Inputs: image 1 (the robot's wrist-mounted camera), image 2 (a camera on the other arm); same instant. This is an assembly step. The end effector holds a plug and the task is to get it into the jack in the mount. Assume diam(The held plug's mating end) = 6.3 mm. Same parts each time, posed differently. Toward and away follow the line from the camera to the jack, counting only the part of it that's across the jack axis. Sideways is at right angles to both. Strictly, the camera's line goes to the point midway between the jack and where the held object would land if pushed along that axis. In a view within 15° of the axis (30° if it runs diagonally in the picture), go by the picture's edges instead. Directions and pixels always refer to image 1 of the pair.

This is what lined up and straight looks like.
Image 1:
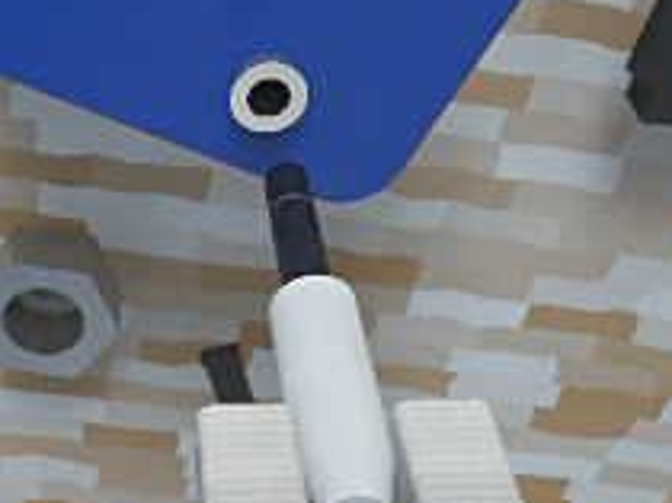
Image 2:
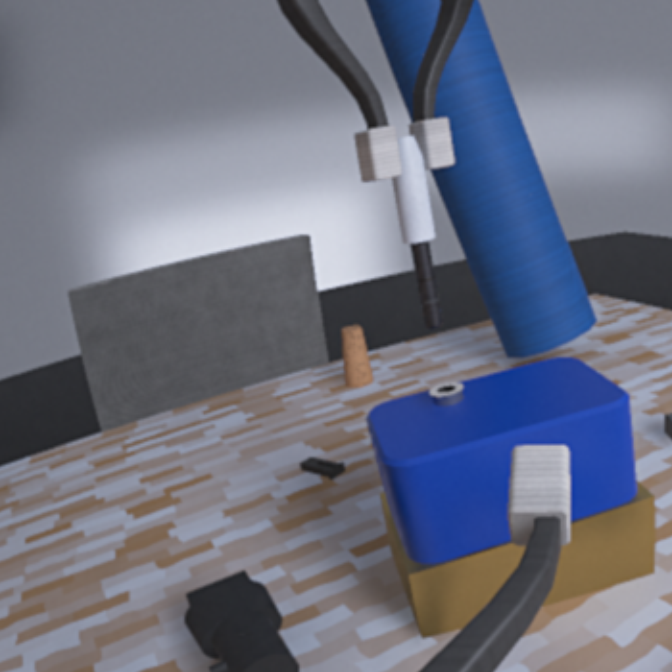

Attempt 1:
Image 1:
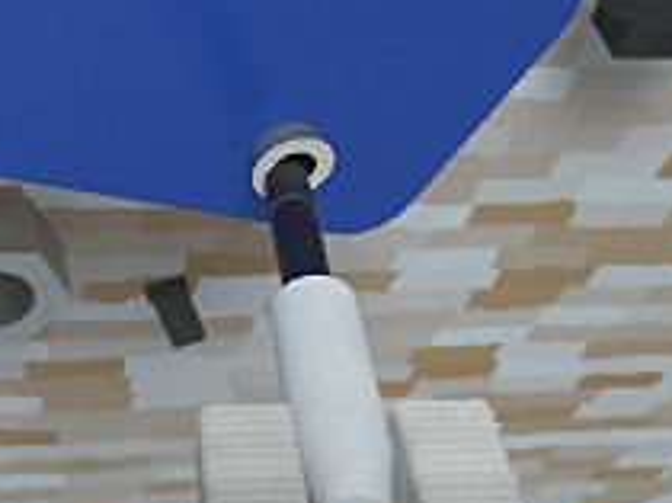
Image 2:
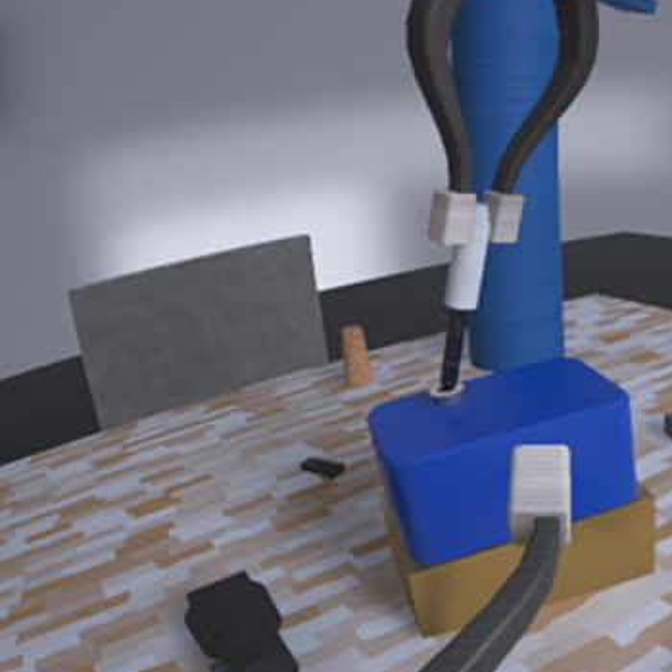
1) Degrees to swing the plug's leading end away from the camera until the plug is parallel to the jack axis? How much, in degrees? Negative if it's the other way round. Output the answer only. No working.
-17.6
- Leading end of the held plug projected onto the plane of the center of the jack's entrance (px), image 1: [283, 173]
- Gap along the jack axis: 1 mm

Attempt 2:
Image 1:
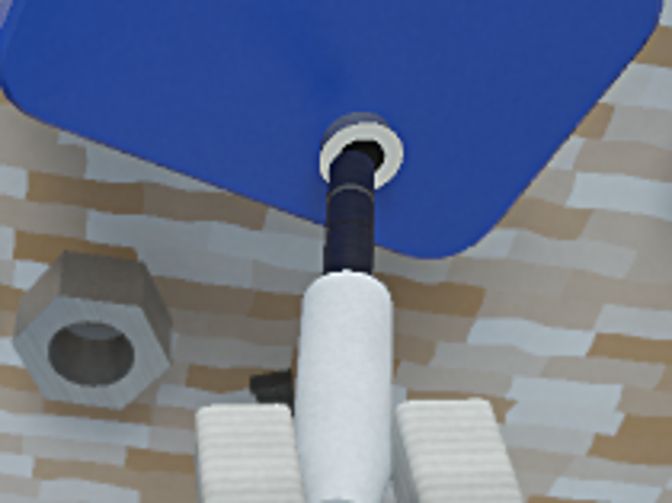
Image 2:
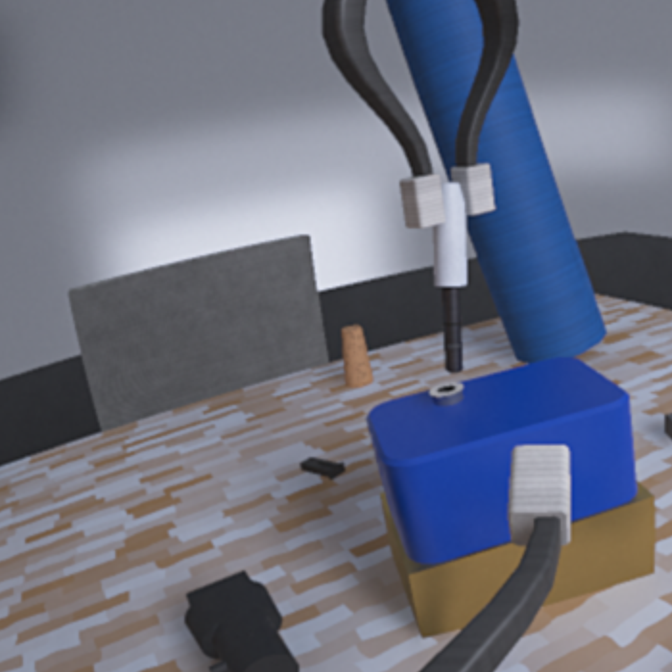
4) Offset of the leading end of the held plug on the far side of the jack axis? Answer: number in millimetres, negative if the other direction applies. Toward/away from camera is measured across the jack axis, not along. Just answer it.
-4
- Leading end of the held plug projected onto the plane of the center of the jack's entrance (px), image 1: [345, 141]
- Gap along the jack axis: 6 mm
